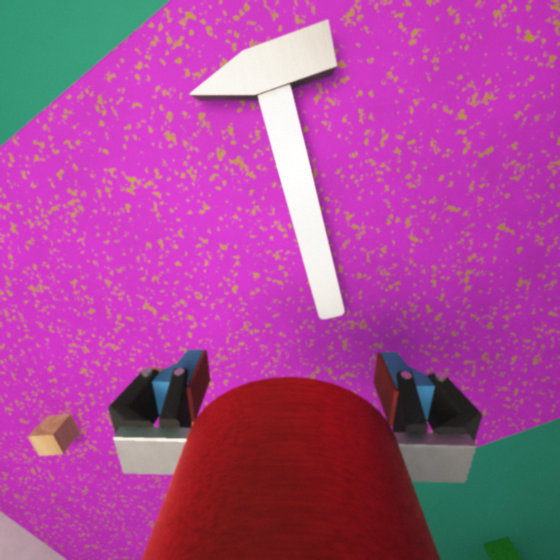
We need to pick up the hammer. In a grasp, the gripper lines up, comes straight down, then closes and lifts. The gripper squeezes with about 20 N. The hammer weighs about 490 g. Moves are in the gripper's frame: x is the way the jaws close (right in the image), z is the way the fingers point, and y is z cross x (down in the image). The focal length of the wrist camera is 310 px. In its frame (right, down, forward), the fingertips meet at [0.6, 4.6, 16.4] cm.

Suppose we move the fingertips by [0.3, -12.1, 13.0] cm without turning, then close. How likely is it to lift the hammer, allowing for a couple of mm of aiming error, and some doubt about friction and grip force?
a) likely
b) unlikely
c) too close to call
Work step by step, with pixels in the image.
Open fingertips: [239, 132] and [353, 130]
Their height above the table: 0.9 cm
Way in: clear.
The fingers overlap it by 1.1 cm from their tips.
Width at the pads: 3.2 cm
Once gripped, the pads press on it head-on.
Weight: about 490 g
Center of mass: [277, 88], 2.8 cm horizontally from the middle of where it's gripped
The pads can hold that.
Answer: a

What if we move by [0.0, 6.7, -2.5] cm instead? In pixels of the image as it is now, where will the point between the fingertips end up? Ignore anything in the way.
[290, 499]

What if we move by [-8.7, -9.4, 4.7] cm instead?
[137, 175]

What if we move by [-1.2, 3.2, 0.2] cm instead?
[270, 409]

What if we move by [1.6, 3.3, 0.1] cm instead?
[319, 413]
